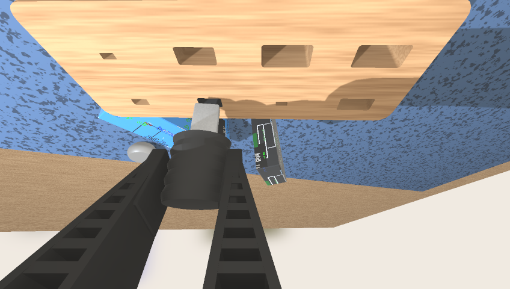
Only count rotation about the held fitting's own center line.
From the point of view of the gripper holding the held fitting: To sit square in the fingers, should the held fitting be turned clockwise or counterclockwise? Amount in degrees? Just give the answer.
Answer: 7° counterclockwise

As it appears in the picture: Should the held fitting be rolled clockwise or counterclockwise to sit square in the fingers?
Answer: Counterclockwise

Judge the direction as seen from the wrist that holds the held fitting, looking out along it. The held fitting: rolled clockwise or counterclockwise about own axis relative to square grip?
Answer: Clockwise

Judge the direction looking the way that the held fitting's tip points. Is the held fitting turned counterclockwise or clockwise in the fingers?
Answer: Clockwise
